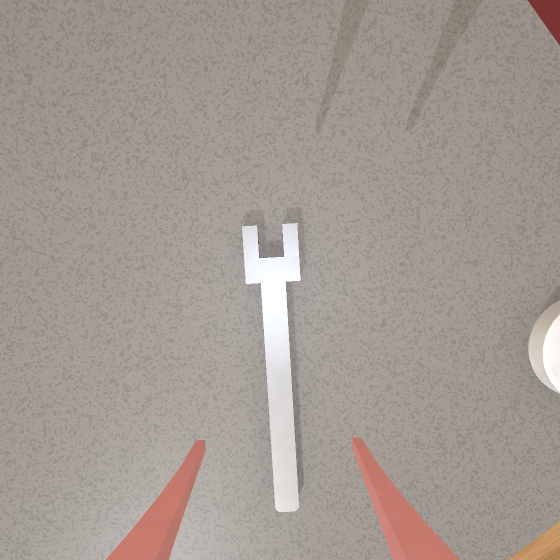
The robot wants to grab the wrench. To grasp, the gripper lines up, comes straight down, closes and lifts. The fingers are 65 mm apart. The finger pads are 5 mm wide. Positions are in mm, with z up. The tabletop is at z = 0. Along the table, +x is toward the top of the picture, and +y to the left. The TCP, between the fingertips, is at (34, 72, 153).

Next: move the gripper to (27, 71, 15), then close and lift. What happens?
The fingers miss it, and close on air.

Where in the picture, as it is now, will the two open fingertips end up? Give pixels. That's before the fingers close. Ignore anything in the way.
(239, 364) and (318, 363)

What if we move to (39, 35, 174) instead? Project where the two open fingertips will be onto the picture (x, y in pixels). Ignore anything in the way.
(289, 460) and (457, 457)

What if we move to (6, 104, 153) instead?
(134, 504) and (279, 501)

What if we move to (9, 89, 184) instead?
(144, 555) and (322, 551)

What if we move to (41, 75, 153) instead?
(198, 428) and (345, 426)
